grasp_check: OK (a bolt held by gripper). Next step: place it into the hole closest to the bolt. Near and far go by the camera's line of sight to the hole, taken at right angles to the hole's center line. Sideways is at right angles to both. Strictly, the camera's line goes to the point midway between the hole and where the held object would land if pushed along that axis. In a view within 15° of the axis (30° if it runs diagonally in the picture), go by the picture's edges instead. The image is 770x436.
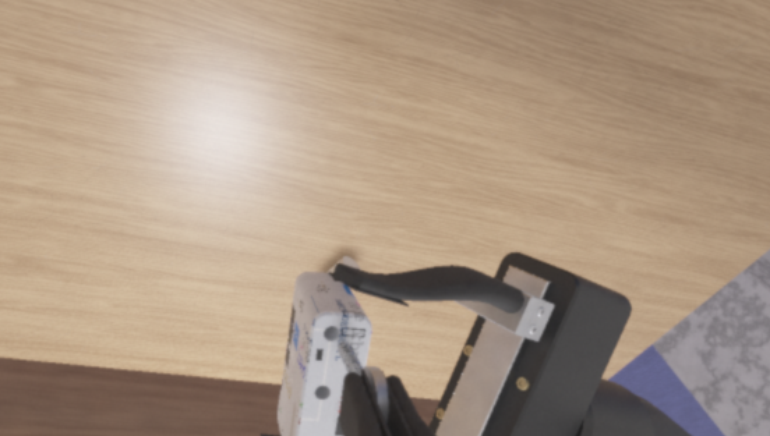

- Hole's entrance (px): (331, 333)
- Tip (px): (344, 348)
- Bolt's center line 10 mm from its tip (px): (352, 364)
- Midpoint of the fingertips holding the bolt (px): (368, 396)
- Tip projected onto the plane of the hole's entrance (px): (344, 347)
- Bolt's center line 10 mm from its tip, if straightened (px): (352, 364)
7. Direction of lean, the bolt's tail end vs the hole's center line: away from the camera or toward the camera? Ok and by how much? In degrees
1 deg toward
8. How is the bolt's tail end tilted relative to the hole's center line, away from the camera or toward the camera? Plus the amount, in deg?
1 deg toward
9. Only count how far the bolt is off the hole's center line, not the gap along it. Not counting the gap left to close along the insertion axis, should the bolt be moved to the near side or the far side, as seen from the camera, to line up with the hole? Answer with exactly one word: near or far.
near
